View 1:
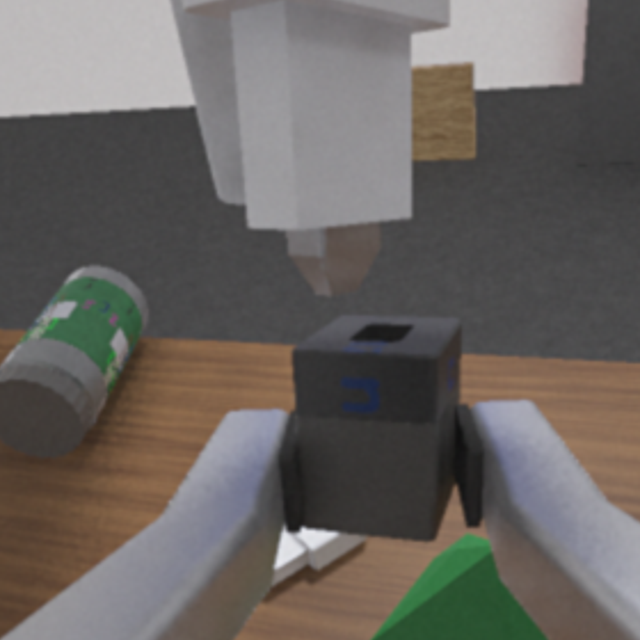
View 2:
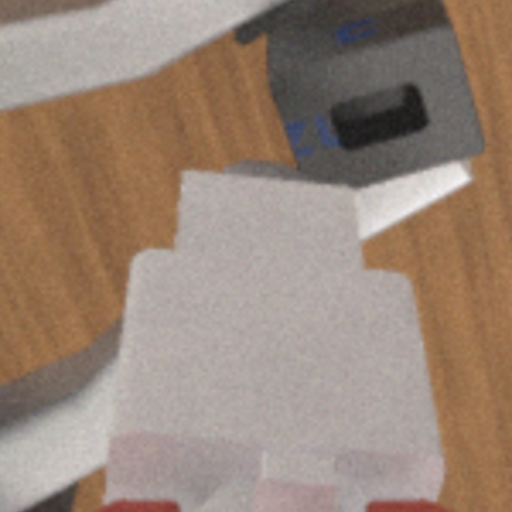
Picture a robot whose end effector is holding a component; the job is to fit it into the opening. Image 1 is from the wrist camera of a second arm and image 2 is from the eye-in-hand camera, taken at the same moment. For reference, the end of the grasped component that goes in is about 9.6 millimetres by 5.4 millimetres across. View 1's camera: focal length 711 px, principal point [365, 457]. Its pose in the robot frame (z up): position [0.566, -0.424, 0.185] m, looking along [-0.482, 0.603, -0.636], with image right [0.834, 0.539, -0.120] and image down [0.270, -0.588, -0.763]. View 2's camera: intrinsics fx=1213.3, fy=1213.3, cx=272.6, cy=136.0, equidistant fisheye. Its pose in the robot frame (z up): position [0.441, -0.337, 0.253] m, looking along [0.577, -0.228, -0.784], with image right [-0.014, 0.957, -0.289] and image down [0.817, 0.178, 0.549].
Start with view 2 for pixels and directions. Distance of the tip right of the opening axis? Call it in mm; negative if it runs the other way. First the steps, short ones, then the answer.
Tip at [263, 170], opening at [379, 117]
Gap along the axis ≈ 7.3 mm
Pushed straight in, it lands at [262, 137]
Its miss has a component of 118.3 px left
Scale that way ≈ 8.66 px/mm
Offset = 118.3 / 8.66 = 13.7 mm
Answer: -13.7

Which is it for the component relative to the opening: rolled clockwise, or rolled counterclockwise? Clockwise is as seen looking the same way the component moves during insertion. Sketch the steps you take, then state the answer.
Across its tip, its midline runs from [244, 168] to [283, 172]
Matched to the opening, that would run from [245, 175] to [282, 164]
So it's rolled about 25° clockwise
Answer: clockwise

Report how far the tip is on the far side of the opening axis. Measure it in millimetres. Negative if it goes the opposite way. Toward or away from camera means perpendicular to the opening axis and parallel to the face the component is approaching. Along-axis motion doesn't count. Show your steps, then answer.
View 2: tip at [263, 170], opening at [379, 117]
View 1: tip at [337, 292], opening at [382, 332]
Let g be the gap along the axis, d the offset away from view 2's camera, and s the offset to the right in view 2
s ≈ -13.7 mm
In view 2 it looks 3.3 mm out along the axis: 0.5 g + 0.86 d + 0.08 s = 3.3
In view 1 it looks 4.4 mm out along the axis: 0.98 g - 0.09 d + 0.19 s = 4.4
Solving: g = 7.2 mm, d = 0.9 mm
Answer: 0.9

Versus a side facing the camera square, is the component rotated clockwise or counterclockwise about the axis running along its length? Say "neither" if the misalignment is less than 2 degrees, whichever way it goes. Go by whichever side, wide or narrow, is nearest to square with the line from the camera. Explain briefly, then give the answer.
Across its tip, its midline runs from [244, 168] to [283, 172]
Square to the camera, that would run from [244, 170] to [283, 169]
So it's rolled about 8° clockwise
Answer: clockwise
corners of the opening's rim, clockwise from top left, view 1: [346, 340], [368, 323], [416, 324], [399, 342]
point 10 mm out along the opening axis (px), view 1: [381, 252]
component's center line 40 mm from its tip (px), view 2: [269, 421]
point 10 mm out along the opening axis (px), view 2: [388, 162]
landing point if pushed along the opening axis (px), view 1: [339, 357]
